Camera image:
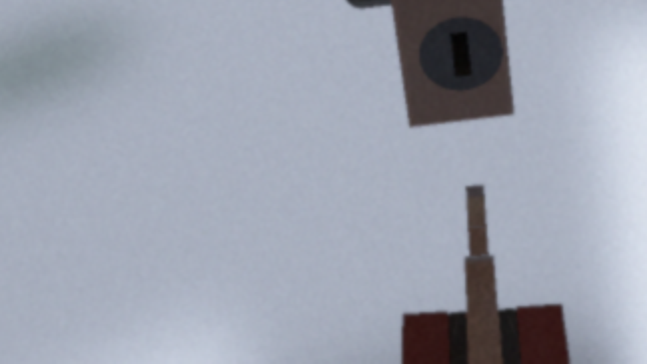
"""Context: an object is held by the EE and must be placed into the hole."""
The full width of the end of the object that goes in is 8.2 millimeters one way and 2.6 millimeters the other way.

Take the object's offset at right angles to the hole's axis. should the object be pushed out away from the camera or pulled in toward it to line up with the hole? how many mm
pulled in toward the camera, 5.2 mm
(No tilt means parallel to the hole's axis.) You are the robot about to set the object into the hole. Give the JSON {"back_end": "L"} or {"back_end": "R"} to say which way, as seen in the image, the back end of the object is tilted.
{"back_end": "L"}
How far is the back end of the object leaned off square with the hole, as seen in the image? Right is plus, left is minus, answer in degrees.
-2°
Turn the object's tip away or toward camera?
away
